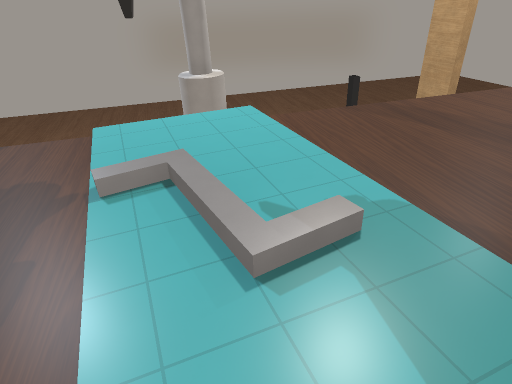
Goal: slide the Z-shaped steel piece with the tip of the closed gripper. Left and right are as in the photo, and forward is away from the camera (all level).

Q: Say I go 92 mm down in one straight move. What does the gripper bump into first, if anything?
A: Nothing
